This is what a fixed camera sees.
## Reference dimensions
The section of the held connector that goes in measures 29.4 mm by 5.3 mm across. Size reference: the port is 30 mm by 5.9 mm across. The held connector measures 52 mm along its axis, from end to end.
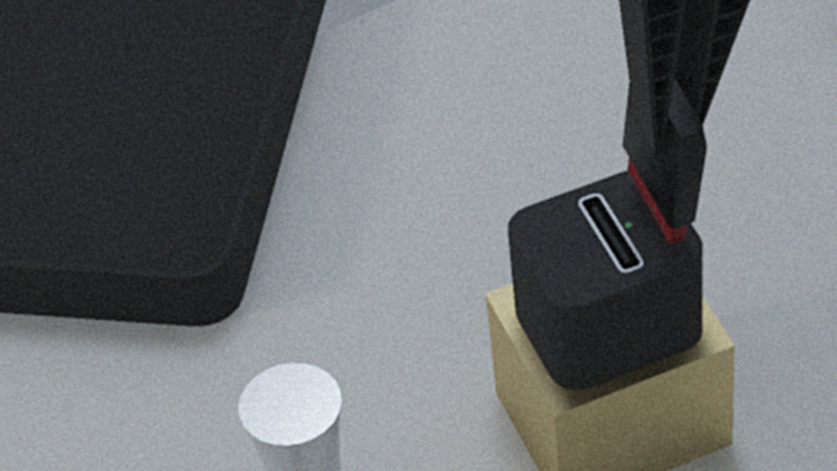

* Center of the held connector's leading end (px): x=655, y=203
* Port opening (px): x=610, y=232
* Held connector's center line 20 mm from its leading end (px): x=661, y=163
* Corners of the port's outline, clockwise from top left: x=579, y=201, x=598, y=194, x=642, y=264, x=623, y=271
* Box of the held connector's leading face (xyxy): [625, 162, 686, 244]
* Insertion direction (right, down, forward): [0.01, 0.65, 0.76]
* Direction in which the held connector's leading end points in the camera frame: [-0.08, 0.55, 0.83]
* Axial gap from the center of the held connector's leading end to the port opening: 4.1 mm
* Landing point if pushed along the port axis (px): x=655, y=212
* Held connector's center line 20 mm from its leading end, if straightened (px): x=654, y=156

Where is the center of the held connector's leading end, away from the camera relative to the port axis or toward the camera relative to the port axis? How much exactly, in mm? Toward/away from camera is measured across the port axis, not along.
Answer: Away, 7.2 mm

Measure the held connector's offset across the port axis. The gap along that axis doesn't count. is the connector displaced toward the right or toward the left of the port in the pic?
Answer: toward the right

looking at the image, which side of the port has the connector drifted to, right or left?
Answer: right

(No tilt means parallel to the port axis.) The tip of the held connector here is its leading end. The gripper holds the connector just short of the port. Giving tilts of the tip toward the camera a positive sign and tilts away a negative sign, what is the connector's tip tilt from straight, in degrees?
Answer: -8°

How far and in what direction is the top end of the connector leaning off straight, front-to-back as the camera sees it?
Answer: 8° toward the camera

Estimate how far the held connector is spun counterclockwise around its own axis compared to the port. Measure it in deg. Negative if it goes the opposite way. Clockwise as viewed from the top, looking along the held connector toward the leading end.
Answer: 1

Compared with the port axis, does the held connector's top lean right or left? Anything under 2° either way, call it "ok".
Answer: Right

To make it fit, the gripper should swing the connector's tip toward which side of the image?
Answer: Right
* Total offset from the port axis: 15.1 mm
